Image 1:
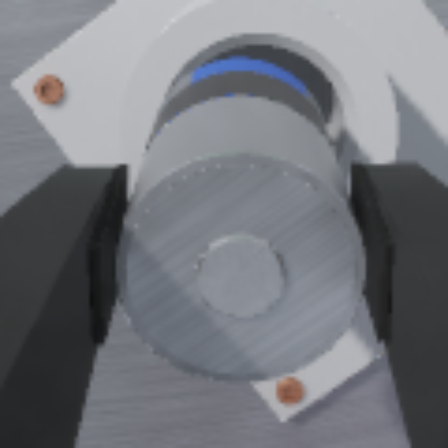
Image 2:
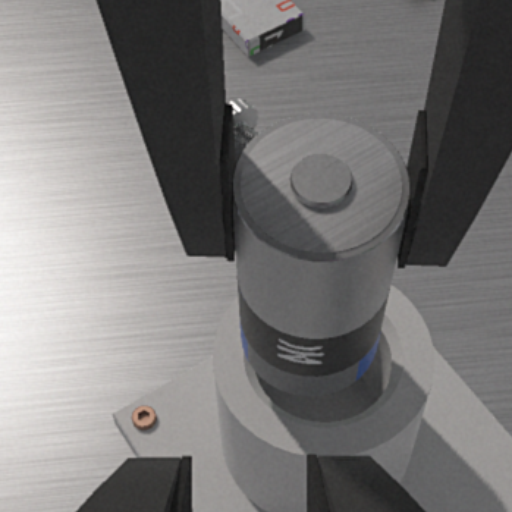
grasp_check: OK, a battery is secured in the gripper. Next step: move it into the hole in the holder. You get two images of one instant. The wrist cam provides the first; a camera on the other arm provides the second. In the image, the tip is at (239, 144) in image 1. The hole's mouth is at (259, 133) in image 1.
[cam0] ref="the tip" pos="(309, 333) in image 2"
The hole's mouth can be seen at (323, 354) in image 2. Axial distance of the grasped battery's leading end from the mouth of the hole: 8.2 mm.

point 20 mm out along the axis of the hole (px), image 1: (261, 160)
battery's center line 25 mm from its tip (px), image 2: (314, 268)

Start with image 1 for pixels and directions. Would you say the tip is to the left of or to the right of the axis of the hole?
left
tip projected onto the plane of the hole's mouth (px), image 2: (308, 354)

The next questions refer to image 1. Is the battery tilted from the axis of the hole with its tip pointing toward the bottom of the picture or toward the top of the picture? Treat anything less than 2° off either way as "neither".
up

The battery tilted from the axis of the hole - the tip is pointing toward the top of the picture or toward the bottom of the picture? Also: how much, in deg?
up, 4°
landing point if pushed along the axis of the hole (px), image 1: (239, 134)
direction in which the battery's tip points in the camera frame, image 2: [0.01, 0.47, 0.88]
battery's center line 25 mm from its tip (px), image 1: (240, 197)
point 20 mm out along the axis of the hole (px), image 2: (328, 300)
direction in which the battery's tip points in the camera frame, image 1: [-0.02, -0.13, 0.99]

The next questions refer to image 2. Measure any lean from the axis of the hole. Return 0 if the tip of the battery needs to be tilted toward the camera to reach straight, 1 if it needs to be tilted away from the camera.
0

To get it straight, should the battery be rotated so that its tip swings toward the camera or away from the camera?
Toward the camera
